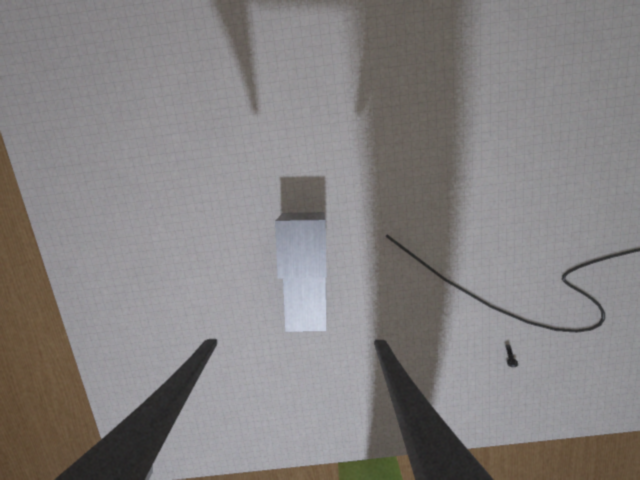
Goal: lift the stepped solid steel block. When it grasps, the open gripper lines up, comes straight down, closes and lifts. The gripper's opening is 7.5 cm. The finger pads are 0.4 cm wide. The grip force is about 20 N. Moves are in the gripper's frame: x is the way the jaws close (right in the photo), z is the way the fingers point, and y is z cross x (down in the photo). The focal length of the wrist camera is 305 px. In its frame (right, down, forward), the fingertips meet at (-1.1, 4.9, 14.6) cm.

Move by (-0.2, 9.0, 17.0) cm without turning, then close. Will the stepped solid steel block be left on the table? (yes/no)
yes
